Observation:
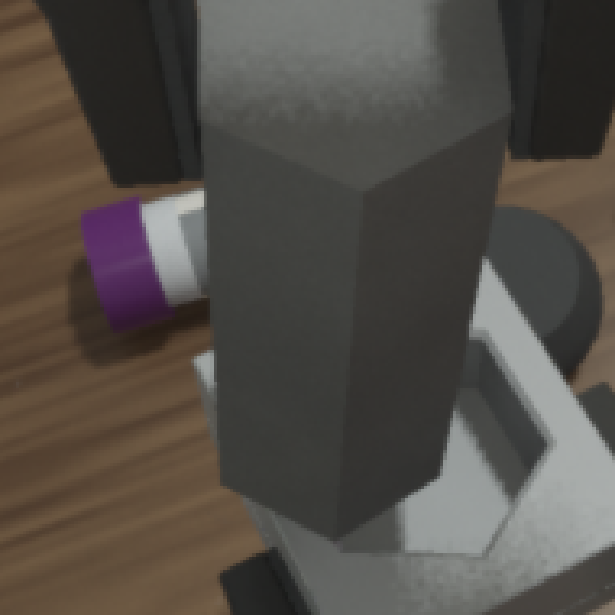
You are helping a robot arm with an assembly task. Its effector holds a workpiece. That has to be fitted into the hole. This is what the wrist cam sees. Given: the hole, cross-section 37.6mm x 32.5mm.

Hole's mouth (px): (415, 436)
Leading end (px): (327, 421)
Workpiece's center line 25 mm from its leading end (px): (332, 338)
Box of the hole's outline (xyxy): [290, 331, 540, 551]
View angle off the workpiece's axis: 25 degrees
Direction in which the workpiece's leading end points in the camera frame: [0.00, 0.60, 0.80]
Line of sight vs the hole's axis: 23 degrees
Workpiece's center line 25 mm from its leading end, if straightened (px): (320, 344)
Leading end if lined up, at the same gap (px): (415, 427)
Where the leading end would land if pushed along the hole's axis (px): (328, 431)
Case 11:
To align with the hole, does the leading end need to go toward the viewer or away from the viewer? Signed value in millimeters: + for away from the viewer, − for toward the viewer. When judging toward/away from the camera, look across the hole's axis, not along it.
-1.2
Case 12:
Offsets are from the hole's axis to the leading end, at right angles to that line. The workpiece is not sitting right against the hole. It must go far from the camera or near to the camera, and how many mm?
Near to the camera, by 1.2 mm.
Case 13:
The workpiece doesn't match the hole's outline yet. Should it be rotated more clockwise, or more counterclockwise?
It should be rotated more counterclockwise.
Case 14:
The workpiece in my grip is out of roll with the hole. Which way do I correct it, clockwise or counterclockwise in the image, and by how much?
Counterclockwise, by 24°.
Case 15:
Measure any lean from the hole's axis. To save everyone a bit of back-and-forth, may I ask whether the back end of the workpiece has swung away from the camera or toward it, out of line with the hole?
Away
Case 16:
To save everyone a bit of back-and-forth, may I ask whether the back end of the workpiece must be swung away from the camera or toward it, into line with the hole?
Toward
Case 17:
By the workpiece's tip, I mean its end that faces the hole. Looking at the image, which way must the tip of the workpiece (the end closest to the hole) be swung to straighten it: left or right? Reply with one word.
right
